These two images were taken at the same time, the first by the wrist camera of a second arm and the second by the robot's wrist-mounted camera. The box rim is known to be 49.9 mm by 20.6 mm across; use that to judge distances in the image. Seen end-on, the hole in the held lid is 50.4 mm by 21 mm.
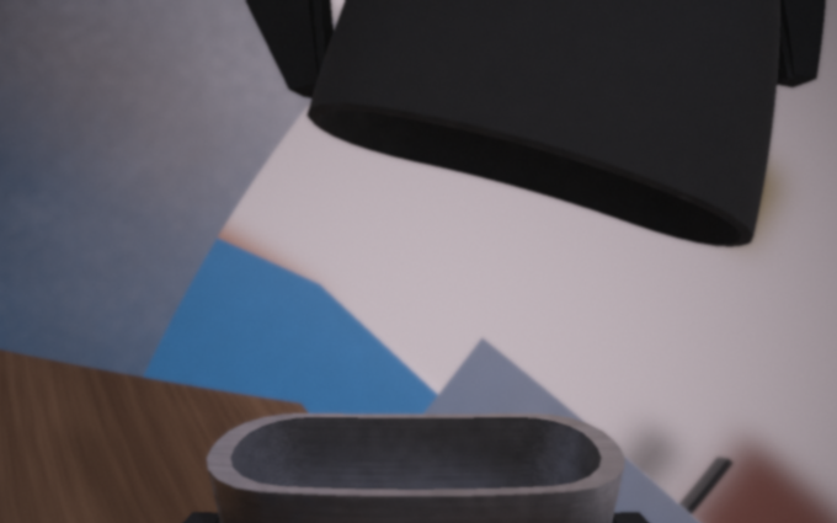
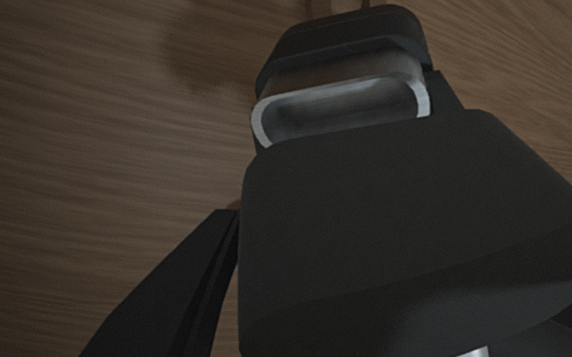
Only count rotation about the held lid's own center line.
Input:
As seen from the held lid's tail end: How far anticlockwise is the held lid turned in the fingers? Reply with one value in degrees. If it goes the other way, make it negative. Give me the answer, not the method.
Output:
1
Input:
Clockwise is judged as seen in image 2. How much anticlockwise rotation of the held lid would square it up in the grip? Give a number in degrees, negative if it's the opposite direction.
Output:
-1
